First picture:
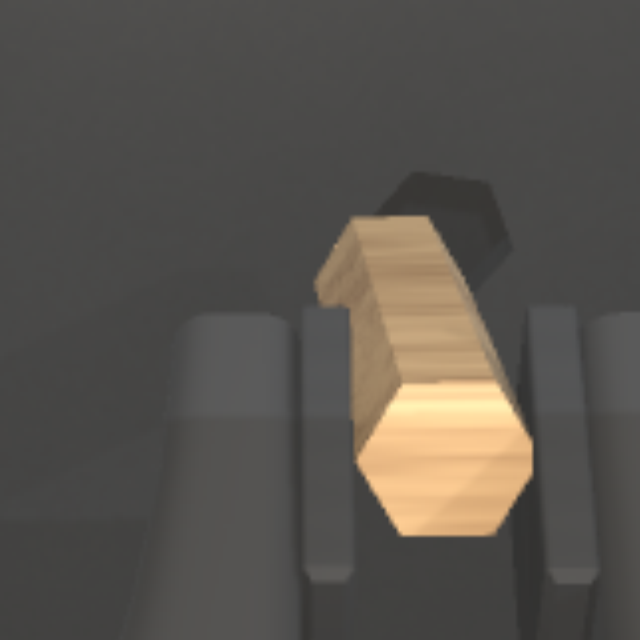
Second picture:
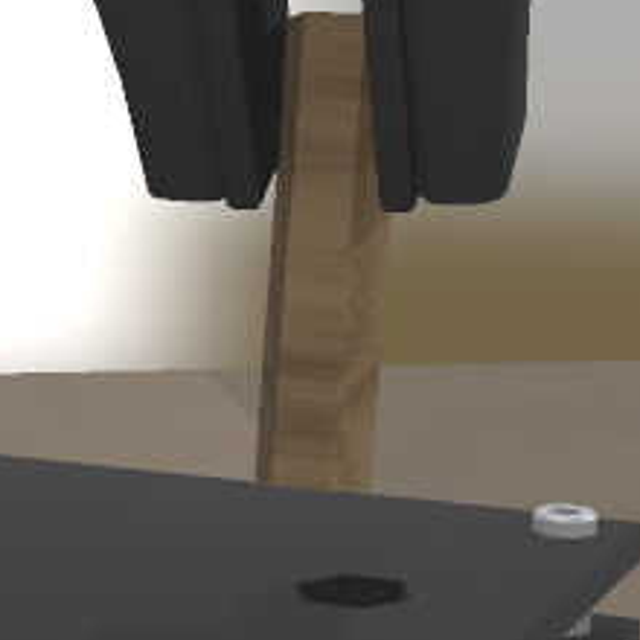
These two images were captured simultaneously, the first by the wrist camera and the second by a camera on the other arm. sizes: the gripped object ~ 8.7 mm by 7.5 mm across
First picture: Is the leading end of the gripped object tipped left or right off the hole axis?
left
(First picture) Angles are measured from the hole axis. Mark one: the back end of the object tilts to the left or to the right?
right
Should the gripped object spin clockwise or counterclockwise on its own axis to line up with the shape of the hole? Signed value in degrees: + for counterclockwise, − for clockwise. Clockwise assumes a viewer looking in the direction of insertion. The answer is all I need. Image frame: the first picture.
-9
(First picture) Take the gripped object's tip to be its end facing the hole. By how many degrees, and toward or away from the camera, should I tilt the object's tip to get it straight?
7 degrees, toward the camera.
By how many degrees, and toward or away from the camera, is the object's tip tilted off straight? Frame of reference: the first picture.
7 degrees, away from the camera.
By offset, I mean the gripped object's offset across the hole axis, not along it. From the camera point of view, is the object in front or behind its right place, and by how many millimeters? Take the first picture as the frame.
In front, 1.0 mm
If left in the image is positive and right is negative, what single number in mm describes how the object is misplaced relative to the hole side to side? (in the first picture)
+3.2 mm
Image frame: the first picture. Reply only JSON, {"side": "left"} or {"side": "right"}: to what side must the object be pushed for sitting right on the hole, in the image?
{"side": "right"}
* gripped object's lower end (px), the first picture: [389, 280]
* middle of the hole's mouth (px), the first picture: [438, 238]
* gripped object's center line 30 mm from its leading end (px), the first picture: [441, 437]
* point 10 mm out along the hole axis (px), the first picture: [449, 301]
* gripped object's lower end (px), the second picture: [311, 484]
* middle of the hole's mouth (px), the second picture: [353, 590]
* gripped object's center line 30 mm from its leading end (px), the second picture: [342, 68]
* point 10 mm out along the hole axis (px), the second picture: [356, 457]
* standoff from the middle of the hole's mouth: 7.7 mm
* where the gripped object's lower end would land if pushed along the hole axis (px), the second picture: [310, 586]
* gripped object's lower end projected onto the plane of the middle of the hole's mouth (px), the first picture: [382, 232]
